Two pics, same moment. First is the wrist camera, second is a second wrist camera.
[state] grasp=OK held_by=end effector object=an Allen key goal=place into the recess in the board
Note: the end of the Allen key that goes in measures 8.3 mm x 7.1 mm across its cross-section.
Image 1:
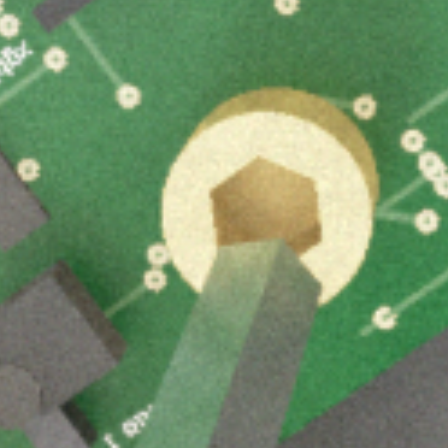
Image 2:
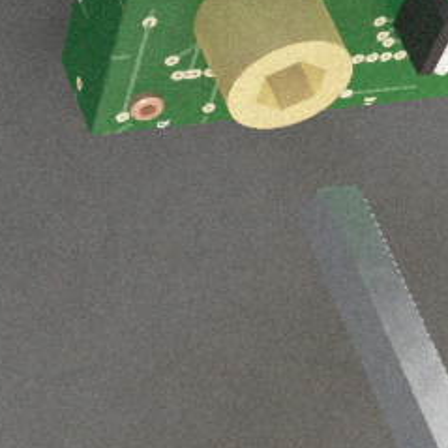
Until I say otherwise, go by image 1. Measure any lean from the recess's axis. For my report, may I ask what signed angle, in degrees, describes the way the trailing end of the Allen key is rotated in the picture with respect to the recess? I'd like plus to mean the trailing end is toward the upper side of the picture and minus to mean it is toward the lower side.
-6.6°

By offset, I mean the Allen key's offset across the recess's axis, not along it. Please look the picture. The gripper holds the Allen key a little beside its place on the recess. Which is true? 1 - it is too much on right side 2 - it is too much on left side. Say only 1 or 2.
1

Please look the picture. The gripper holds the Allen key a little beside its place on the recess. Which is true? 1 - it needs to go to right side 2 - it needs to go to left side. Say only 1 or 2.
2

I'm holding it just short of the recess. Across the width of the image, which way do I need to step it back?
To the left.

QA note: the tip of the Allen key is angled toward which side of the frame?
Right

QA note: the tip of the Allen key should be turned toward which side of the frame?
Left

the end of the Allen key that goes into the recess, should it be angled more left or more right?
left

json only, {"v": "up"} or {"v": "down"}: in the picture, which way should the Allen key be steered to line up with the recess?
{"v": "up"}

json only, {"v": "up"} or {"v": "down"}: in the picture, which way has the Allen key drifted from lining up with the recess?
{"v": "down"}

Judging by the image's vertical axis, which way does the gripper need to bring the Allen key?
Up
